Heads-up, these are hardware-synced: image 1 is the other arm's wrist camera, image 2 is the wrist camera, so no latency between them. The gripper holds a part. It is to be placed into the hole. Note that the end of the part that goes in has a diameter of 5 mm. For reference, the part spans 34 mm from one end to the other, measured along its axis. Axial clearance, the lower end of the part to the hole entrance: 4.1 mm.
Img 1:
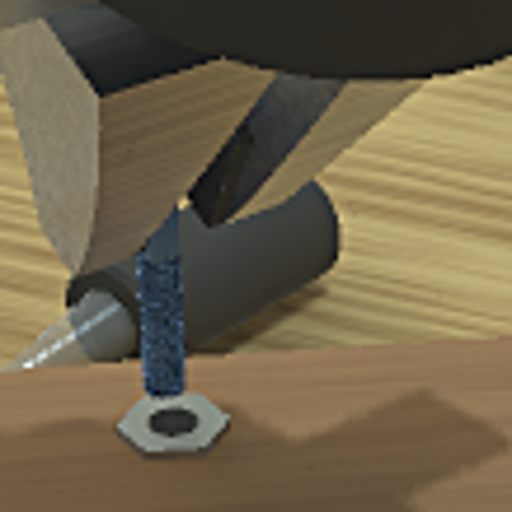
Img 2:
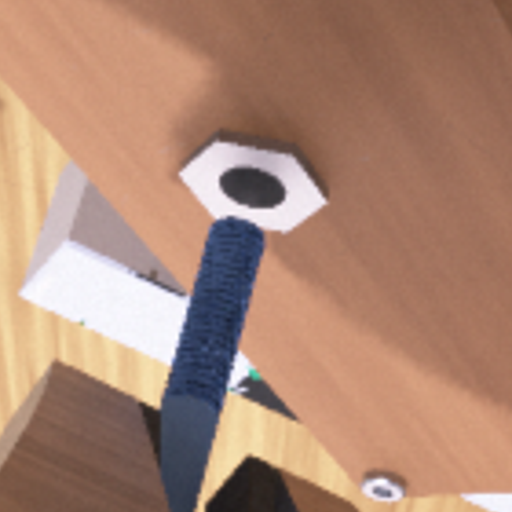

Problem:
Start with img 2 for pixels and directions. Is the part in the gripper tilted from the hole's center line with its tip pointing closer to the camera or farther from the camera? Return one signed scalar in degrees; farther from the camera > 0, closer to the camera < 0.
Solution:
0
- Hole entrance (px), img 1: (173, 421)
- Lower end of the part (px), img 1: (165, 388)
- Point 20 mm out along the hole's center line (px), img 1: (165, 268)
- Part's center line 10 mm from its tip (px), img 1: (161, 311)
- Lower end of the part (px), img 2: (238, 232)
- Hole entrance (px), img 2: (252, 188)
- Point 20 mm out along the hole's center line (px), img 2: (198, 388)
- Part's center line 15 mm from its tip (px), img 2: (197, 383)
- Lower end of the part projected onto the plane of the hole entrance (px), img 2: (248, 194)
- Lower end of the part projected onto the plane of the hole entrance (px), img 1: (166, 418)
